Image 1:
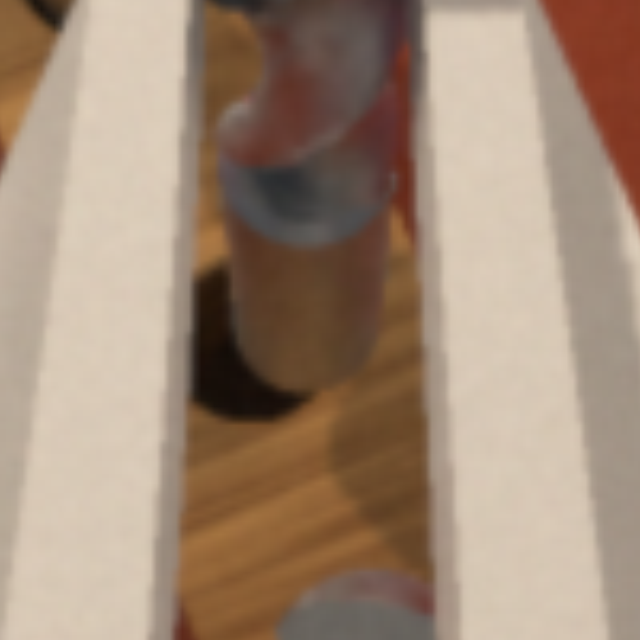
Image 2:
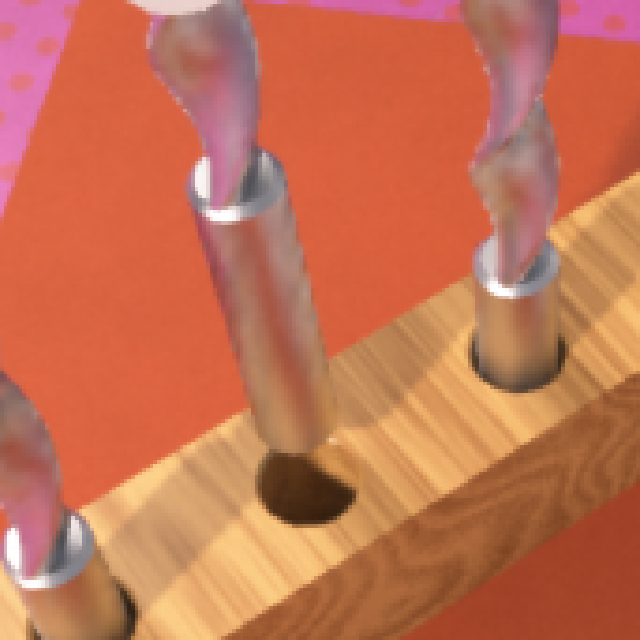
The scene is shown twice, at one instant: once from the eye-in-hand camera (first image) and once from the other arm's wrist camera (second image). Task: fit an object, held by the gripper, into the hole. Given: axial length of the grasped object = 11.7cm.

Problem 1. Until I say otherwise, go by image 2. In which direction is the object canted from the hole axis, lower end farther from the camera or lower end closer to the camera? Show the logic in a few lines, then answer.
Lower end at x=298, y=423
50 mm back along its center line: x=237, y=189
If it were straight, that would be at x=251, y=205
The difference has a component of 19.0 px farther from the camera
At about 6.42 px/mm, that's 19.0 / 6.42 = 3.0 mm
Its top leans asin(3.0 / 50) = 3° that way, so its lower end points closer to the camera
Answer: Closer

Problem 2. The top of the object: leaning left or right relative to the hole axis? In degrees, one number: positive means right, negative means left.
-1

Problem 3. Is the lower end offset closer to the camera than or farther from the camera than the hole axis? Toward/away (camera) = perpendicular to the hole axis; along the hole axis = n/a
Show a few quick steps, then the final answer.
Image 2: lower end at x=298, y=423, hole at x=309, y=480
Image 1: lower end at x=307, y=325, hole at x=252, y=339
Let g be the gap along the axis, d the offset away from image 2's camera, and s the offset to the right in image 2
s ≈ 0.2 mm
In image 2 it looks 8.3 mm out along the axis: 0.52 g + 0.86 d = 8.3
In image 1 it looks 4.8 mm across the axis (right is positive): 0.92 d - 0.38 s = 4.8
Solving: g = 7.2 mm, d = 5.3 mm
Answer: Farther
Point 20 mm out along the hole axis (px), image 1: x=232, y=291
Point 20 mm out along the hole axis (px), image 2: x=293, y=406
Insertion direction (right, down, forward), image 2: [0.01, 0.50, 0.87]
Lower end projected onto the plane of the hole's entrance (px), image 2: x=304, y=450
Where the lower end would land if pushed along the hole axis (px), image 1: x=312, y=341
